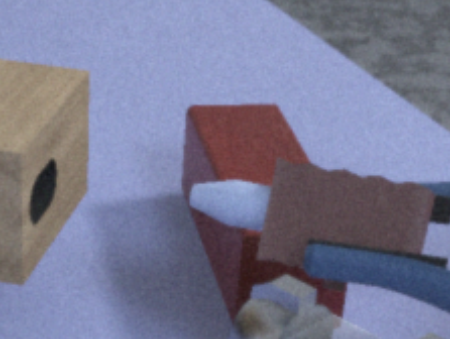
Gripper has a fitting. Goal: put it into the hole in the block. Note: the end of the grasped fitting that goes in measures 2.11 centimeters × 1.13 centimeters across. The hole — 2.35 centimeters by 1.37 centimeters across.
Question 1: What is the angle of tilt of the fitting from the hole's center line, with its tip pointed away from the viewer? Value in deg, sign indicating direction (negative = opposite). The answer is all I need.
4
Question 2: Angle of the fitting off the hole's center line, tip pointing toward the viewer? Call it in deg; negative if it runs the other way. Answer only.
-4
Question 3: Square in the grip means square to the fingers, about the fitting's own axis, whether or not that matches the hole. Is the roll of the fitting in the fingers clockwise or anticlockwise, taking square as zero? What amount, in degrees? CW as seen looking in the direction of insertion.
Clockwise, 28 degrees
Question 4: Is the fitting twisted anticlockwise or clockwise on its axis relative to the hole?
Clockwise
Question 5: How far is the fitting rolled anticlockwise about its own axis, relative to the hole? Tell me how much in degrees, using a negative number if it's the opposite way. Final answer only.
-28
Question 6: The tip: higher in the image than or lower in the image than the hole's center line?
Higher
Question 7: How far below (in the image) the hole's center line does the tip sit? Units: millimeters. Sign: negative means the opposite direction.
-5
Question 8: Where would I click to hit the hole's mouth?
(43, 191)
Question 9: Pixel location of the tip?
(195, 195)
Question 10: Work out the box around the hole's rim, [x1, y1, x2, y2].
[29, 158, 57, 225]
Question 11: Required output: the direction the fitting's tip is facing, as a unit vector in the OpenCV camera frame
[-0.94, -0.22, 0.25]
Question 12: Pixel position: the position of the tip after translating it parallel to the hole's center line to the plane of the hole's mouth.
(43, 173)
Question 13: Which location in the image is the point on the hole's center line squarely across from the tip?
(193, 214)
